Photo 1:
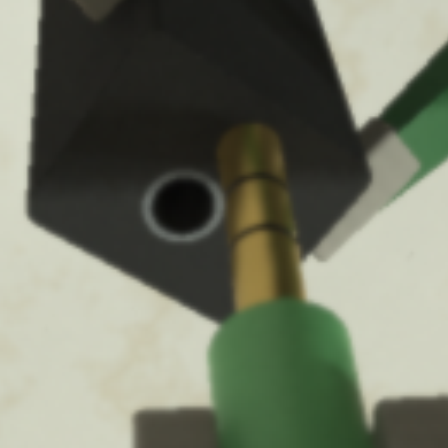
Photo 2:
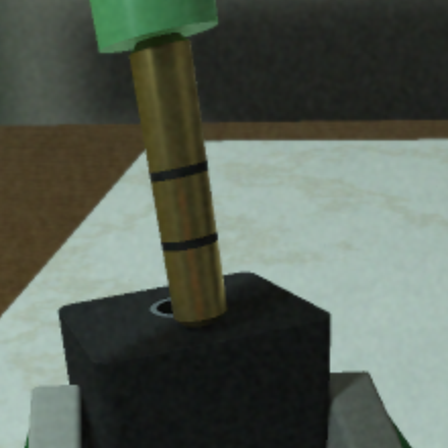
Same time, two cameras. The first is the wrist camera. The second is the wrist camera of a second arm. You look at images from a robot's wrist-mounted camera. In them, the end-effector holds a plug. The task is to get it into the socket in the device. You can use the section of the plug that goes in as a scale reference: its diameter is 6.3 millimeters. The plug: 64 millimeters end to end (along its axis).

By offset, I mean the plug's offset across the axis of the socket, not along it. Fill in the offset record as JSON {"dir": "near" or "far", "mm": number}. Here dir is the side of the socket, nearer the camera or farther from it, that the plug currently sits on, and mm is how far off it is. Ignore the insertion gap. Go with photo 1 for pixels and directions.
{"dir": "near", "mm": 6.3}
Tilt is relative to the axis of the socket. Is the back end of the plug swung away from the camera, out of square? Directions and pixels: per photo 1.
Yes
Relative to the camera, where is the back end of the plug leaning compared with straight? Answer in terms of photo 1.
Away from the camera
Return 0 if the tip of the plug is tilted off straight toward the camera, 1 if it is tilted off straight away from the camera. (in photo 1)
0
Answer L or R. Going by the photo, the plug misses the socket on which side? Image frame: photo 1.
R
